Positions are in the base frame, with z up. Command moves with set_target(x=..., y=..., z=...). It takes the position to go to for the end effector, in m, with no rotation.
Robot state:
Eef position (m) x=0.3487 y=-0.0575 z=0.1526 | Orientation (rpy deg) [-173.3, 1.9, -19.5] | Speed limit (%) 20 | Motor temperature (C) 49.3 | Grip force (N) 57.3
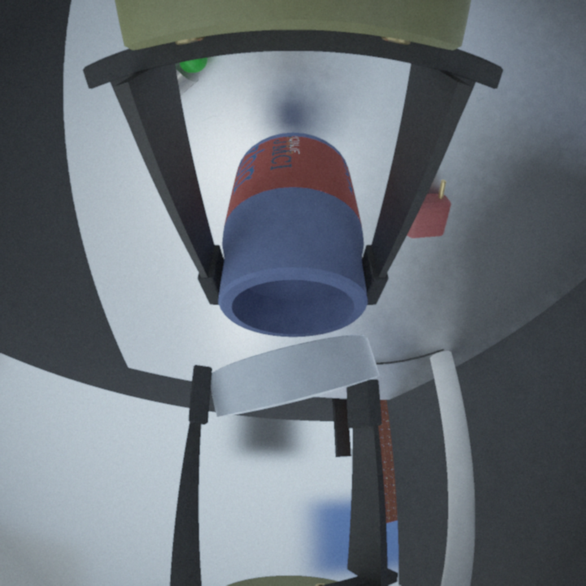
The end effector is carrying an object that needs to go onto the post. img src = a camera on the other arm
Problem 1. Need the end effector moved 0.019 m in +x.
set_target(x=0.3677, y=-0.0575, z=0.1526)
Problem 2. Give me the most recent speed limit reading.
20%
